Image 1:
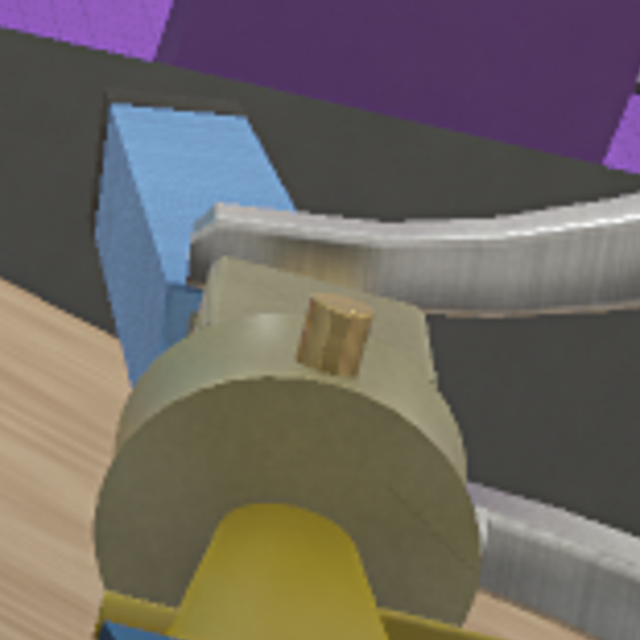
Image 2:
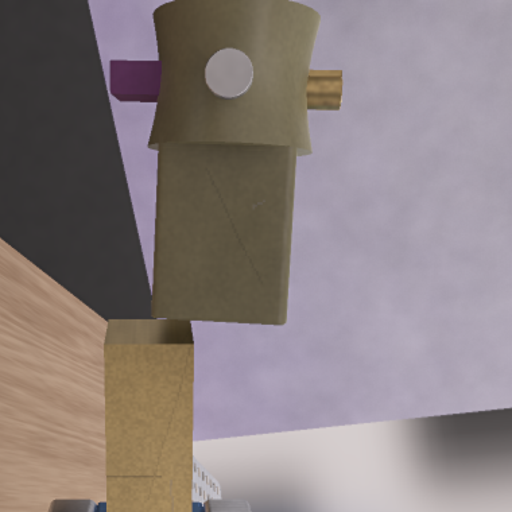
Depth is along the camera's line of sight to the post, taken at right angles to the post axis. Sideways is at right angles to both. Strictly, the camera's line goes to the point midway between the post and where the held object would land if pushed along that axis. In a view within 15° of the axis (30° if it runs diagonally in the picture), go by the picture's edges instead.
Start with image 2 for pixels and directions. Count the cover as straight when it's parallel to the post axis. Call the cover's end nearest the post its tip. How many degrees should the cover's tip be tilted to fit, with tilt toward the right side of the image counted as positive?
2°
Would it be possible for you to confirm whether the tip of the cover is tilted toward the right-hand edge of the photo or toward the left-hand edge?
It is tilted toward the left-hand edge.
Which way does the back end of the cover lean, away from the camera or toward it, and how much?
Away from the camera, 9 degrees.
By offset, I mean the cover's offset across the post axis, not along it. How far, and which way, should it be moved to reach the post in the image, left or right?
10.0 mm left
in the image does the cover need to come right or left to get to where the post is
left
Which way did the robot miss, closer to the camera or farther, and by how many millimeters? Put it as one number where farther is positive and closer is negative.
+1.6 mm
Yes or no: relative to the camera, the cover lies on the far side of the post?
Yes
